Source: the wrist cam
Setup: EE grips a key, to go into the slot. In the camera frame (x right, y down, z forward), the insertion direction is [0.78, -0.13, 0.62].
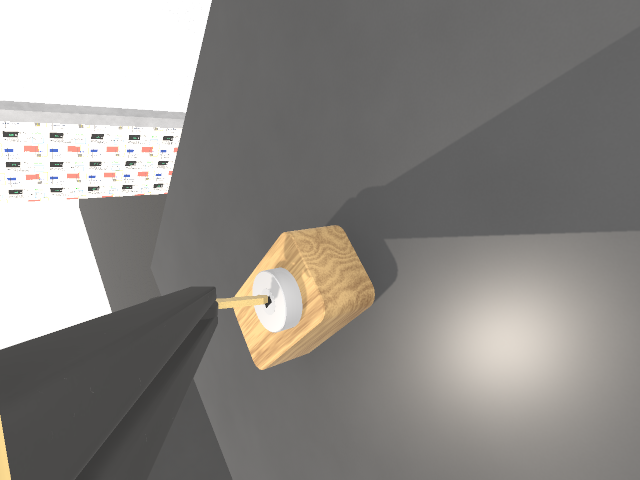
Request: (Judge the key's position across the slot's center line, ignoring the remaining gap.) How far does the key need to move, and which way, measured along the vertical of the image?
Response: 1.4 mm toward the bottom
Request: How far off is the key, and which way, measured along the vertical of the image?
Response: 1.4 mm toward the top
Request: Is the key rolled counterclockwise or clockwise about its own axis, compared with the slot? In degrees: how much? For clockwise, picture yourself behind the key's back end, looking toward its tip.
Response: Unclear from this view: somewhere between 67 degrees clockwise and 33 degrees clockwise. A closer look or another angle would help.
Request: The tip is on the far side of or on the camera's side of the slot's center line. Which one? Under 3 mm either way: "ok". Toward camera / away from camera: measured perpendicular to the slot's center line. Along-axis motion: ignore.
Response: camera's side
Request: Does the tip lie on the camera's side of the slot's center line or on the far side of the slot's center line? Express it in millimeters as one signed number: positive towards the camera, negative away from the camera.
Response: 3.8
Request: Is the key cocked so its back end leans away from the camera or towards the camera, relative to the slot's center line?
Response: away
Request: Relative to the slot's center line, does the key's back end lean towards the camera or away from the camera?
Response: away
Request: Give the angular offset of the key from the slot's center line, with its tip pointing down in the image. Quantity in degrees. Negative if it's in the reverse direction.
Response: 8
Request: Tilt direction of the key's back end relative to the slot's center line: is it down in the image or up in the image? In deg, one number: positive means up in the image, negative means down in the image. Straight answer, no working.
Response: 8
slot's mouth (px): (267, 301)
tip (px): (267, 298)
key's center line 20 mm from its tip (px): (222, 303)
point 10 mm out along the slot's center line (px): (248, 306)
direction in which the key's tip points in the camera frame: [0.88, -0.02, 0.48]
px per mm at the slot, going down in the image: 2.2
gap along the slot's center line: 2.0 mm
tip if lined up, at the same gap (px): (263, 302)
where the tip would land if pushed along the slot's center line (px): (271, 297)
